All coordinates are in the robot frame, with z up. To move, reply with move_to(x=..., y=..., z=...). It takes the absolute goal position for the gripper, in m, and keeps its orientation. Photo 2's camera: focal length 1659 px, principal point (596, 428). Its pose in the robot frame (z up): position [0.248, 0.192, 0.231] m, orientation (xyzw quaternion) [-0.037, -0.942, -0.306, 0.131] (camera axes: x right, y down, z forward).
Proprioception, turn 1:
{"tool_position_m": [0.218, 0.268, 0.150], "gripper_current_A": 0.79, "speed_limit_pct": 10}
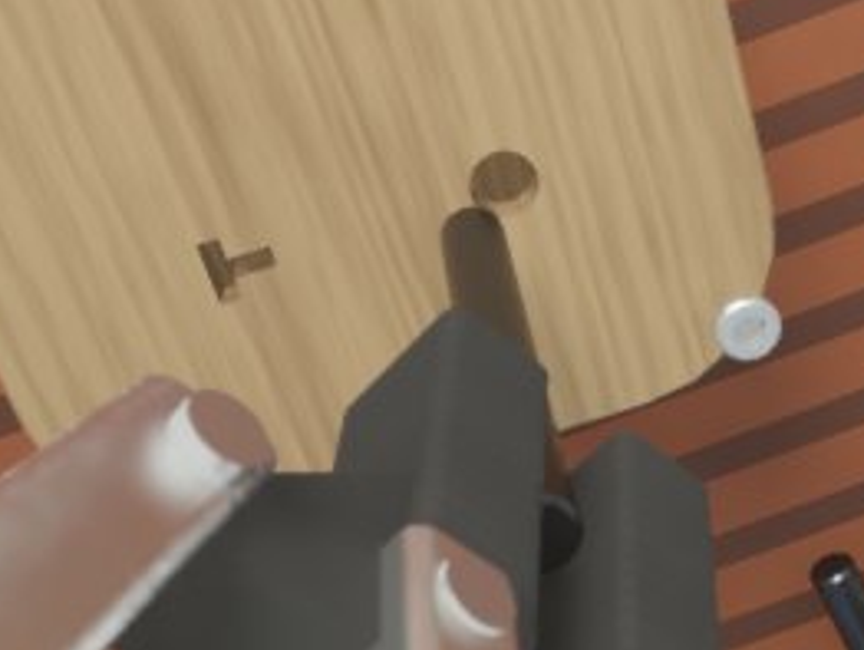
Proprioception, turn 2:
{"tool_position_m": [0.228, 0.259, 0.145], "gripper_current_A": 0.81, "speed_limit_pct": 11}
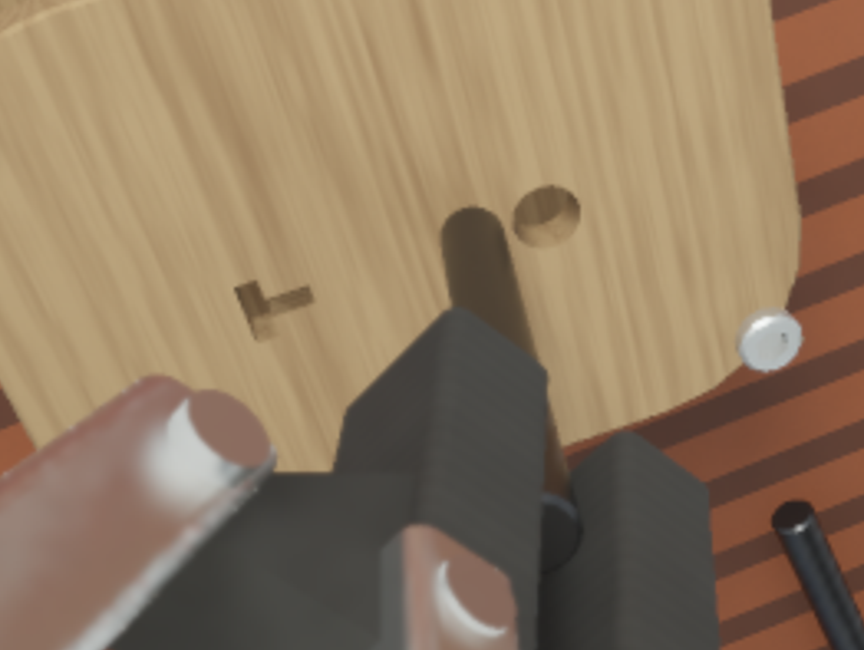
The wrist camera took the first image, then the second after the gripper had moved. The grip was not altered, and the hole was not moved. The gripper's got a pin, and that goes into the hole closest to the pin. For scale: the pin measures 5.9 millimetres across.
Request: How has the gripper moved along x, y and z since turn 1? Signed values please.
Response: [0.010, -0.009, -0.005]
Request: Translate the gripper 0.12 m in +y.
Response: move_to(x=0.228, y=0.379, z=0.145)
